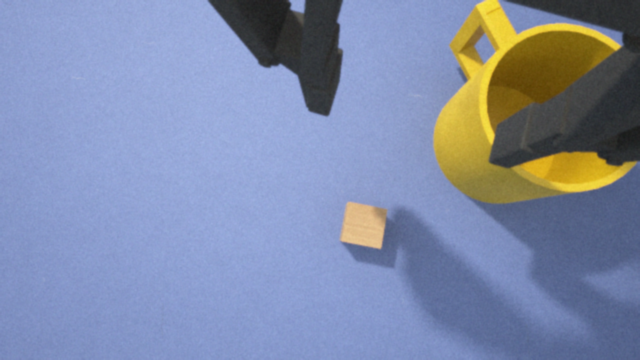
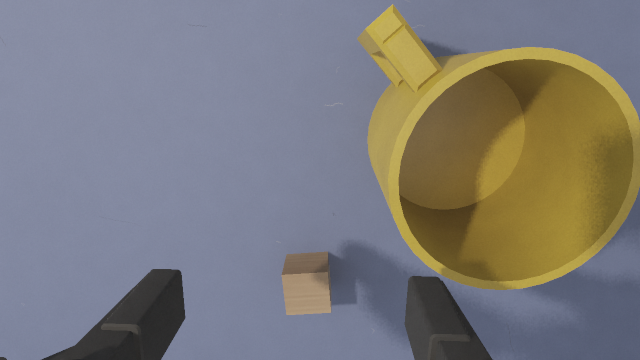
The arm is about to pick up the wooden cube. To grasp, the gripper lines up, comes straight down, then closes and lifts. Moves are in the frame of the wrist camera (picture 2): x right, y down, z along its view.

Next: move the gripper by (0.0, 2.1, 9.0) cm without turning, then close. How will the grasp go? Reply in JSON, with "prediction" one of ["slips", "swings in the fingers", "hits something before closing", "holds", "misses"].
{"prediction": "holds"}

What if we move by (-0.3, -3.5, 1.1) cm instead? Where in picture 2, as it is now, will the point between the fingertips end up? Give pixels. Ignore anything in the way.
(286, 185)

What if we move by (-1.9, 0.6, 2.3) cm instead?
(247, 297)

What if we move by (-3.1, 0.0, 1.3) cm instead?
(207, 287)
